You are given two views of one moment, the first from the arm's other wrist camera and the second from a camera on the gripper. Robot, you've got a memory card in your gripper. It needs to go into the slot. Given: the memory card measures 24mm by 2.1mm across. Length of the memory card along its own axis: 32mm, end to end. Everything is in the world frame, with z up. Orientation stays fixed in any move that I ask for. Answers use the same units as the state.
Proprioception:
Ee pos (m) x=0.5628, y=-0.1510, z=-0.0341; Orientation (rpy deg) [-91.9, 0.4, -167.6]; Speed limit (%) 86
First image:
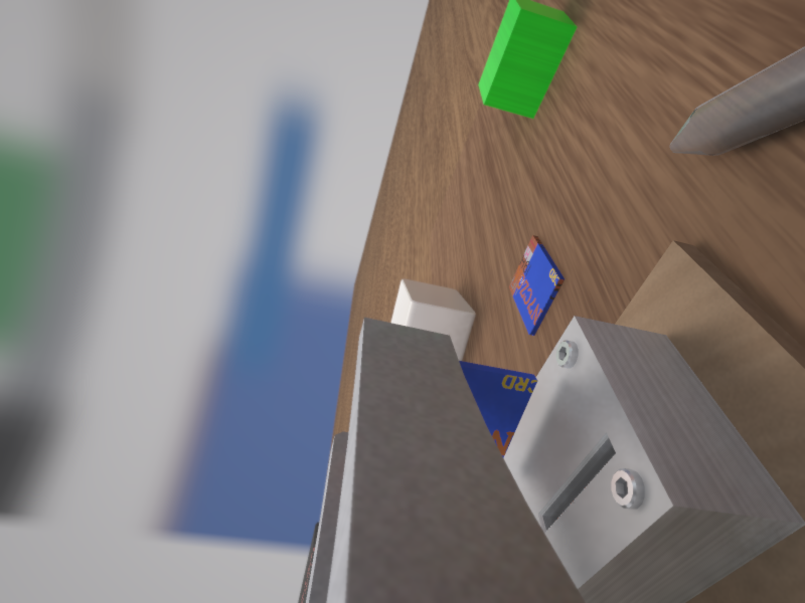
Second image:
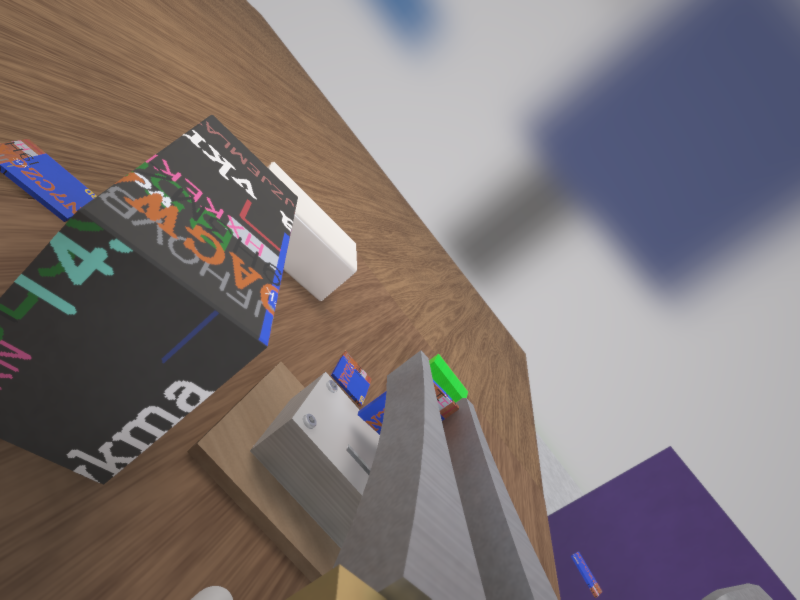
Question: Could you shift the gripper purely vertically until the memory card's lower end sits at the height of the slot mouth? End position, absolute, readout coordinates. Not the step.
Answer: x=0.5628, y=-0.1510, z=-0.0385
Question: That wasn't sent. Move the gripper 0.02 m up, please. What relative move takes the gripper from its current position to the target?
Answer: x=0.0000, y=0.0000, z=0.0200
